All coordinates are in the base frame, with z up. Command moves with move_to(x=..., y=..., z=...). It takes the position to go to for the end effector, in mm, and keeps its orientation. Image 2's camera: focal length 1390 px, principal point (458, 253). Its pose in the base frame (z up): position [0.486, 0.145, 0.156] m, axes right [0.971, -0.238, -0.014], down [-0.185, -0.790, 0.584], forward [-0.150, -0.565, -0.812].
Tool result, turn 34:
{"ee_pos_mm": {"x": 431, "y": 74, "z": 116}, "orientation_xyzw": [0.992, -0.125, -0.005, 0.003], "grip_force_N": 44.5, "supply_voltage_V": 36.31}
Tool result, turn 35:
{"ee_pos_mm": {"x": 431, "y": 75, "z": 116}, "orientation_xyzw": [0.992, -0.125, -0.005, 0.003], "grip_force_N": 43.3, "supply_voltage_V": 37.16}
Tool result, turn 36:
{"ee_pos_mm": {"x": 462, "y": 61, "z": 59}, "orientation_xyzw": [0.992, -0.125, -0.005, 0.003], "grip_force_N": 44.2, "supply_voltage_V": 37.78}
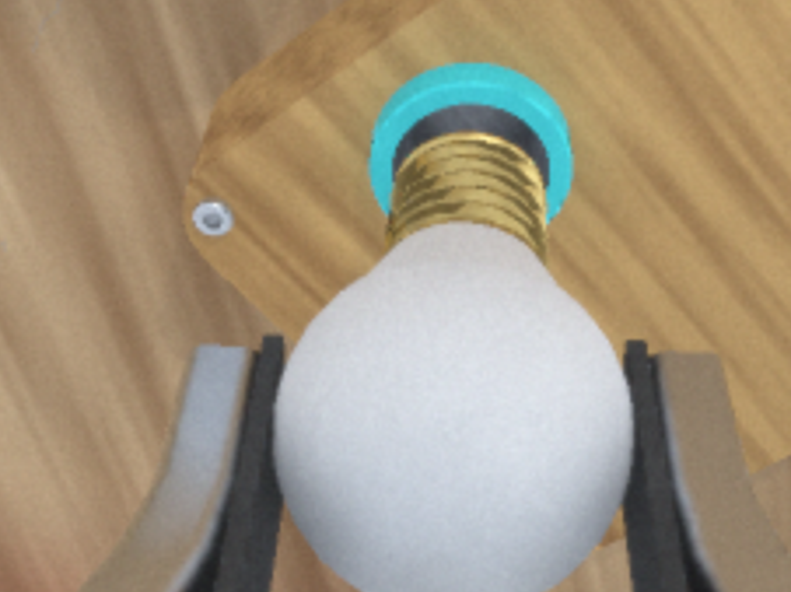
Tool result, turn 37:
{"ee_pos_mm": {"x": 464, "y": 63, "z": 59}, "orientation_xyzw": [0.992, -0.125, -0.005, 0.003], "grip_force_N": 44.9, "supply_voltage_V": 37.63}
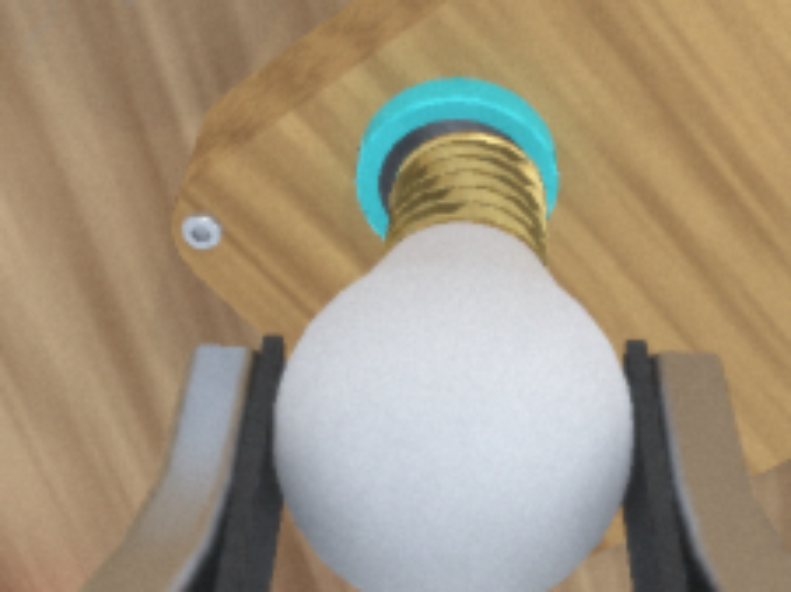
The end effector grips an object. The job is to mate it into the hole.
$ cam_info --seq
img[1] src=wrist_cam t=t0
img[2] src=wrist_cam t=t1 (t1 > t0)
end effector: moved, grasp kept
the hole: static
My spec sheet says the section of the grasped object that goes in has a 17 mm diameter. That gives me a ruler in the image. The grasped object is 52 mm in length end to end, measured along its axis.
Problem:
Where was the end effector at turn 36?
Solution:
{"x": 462, "y": 61, "z": 59}

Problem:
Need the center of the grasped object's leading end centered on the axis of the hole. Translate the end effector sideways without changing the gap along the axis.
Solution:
move_to(x=462, y=60, z=59)

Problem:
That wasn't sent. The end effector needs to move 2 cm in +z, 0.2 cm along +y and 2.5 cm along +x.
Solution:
move_to(x=489, y=65, z=79)

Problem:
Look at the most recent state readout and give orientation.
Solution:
[0.992, -0.125, -0.005, 0.003]
